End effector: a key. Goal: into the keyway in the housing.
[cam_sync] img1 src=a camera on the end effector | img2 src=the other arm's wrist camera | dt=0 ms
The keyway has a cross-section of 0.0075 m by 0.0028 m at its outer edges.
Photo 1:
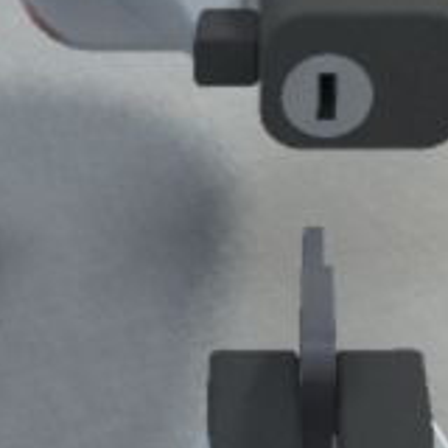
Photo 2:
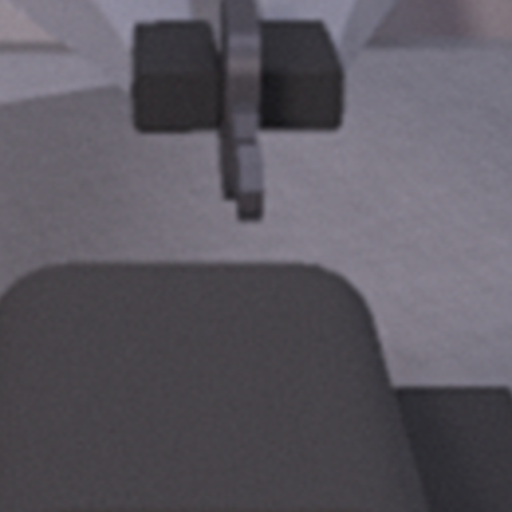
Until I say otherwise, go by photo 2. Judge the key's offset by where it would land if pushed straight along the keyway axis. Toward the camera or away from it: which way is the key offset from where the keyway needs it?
Toward
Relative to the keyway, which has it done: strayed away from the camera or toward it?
toward
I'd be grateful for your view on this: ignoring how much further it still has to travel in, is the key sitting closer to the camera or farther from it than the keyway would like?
closer
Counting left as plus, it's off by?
-3 mm
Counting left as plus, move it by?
3 mm
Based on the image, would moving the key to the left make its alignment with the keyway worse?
No
